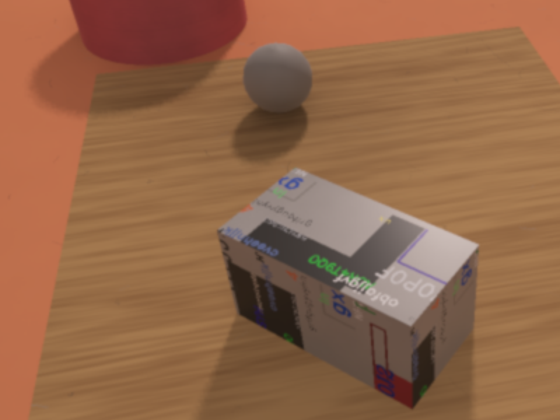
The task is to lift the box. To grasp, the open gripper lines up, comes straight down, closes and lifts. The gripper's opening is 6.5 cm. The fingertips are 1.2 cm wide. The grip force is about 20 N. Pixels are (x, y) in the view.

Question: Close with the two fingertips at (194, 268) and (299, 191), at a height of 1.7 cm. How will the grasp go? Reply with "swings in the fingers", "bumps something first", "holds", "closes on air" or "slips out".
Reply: closes on air
